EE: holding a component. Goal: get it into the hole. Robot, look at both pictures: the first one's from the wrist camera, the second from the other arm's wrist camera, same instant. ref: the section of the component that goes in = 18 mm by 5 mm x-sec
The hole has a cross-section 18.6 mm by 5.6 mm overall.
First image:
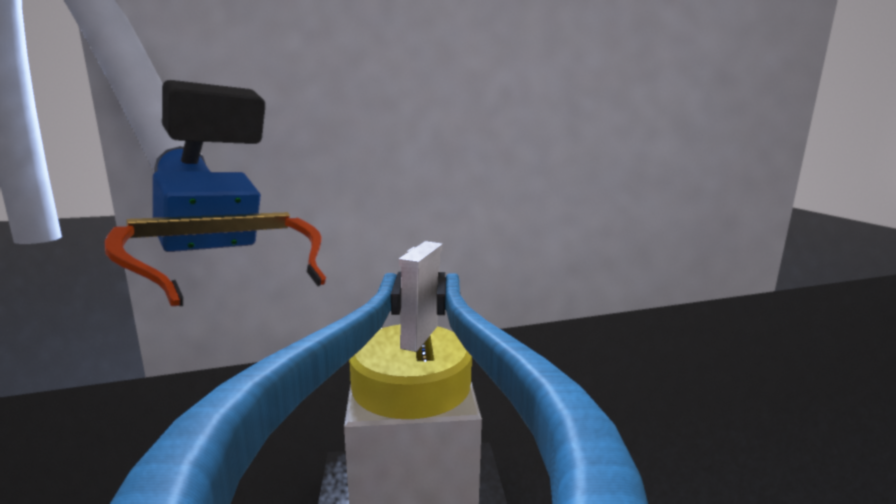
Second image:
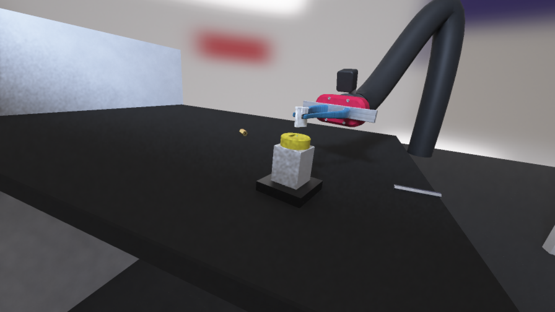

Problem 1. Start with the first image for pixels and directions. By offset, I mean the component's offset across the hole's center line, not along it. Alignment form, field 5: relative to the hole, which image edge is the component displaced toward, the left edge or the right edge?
Left edge
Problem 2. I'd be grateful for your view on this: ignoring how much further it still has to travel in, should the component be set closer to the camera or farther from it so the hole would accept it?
farther
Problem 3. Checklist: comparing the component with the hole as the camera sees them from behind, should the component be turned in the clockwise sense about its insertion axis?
No
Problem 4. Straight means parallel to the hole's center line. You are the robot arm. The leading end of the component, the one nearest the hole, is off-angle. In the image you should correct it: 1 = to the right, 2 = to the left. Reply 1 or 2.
1
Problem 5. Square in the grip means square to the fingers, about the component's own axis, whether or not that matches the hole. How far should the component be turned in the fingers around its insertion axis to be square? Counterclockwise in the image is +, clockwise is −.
18°
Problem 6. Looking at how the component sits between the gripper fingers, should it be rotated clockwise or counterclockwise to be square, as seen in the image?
Counterclockwise
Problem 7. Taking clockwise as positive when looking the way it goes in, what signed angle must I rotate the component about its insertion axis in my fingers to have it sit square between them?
-18°
